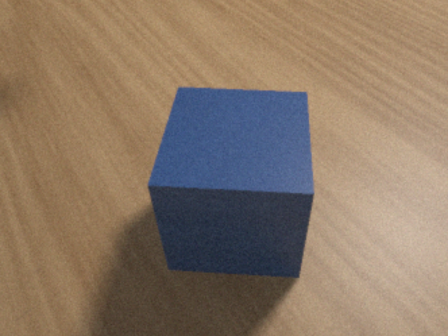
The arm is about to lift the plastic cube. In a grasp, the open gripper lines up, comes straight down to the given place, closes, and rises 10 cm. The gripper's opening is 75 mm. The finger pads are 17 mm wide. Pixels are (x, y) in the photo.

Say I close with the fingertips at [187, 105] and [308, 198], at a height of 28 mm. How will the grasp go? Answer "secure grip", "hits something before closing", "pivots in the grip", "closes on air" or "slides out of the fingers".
hits something before closing
